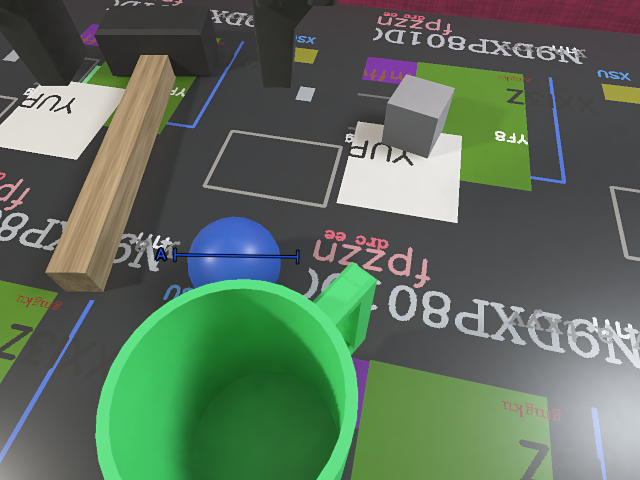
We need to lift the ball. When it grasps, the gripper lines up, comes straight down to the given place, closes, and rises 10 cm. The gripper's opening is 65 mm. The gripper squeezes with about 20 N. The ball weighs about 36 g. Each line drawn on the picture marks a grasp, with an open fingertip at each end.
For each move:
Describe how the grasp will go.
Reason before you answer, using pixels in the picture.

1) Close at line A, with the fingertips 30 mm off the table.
Open fingertips: (175, 254) and (297, 256)
Way in: clear.
The fingers overlap it by 19 mm from their tips.
Width at the pads: 47 mm
Once gripped, the pads press on it about 10° from head-on.
Weight: about 36 g
Center of mass: (235, 262), 1 mm horizontally from the middle of where it's gripped
The pads can hold that.
Answer: It's held firmly, and lifts cleanly.
